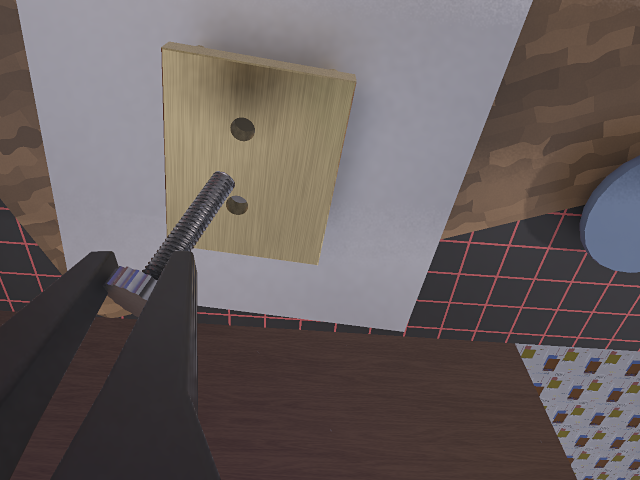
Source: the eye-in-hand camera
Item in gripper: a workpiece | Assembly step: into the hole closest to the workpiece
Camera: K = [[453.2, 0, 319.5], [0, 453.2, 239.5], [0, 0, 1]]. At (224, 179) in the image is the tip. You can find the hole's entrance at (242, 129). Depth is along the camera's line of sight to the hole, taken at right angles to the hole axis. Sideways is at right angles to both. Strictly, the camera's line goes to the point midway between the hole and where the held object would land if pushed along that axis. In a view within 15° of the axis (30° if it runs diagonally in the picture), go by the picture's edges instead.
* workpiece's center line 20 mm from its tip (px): (179, 244)
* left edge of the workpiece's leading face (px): (213, 173)
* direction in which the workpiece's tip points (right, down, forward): [0.37, -0.76, 0.53]
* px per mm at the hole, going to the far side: 3.2
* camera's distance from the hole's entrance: 13.7 cm
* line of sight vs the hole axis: 23 degrees

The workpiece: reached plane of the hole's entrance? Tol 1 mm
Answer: no
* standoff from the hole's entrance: 29.9 mm
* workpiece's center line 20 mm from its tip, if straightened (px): (206, 225)
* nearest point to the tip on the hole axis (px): (223, 176)
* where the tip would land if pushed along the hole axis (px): (243, 132)

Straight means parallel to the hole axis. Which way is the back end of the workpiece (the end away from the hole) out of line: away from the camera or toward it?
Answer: Away from the camera

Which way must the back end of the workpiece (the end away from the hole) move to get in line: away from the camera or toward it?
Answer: Toward it

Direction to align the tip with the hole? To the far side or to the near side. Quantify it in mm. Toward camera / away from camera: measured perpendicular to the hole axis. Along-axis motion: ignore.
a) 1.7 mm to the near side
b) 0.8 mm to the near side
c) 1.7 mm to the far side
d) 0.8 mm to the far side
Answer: b

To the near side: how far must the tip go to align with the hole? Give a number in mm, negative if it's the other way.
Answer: +0.8

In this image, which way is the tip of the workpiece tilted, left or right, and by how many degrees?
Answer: Right, 11 degrees

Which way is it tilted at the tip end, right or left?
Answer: right
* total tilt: 29 degrees
